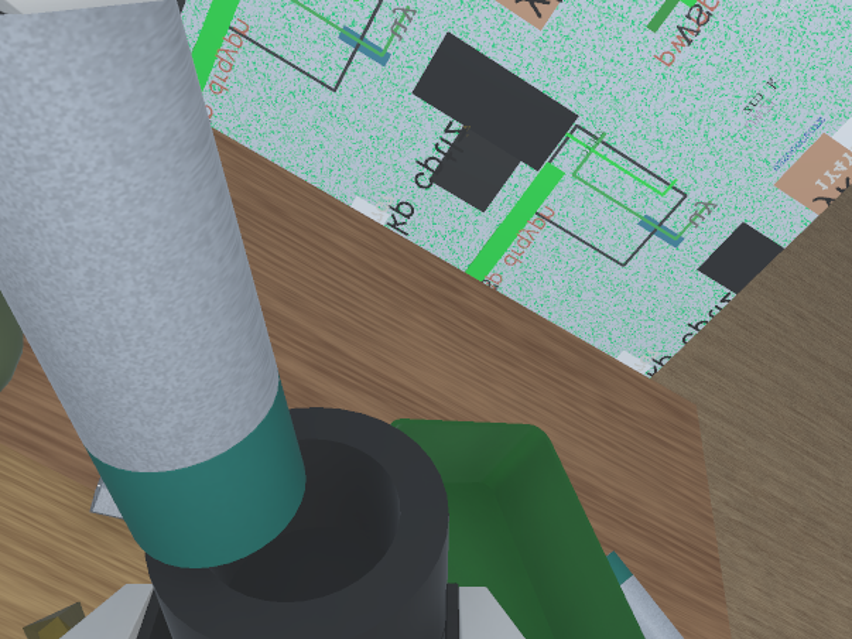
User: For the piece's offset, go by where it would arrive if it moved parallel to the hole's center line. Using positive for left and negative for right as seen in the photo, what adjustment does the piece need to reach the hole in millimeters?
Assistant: -7.6 mm
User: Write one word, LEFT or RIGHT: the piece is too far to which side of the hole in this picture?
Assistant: LEFT
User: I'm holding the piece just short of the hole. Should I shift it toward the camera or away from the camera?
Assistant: I should shift it toward the camera.
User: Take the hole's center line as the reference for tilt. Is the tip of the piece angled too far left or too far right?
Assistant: Too far right
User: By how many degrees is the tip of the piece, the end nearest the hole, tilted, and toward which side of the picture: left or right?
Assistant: 5° to the right
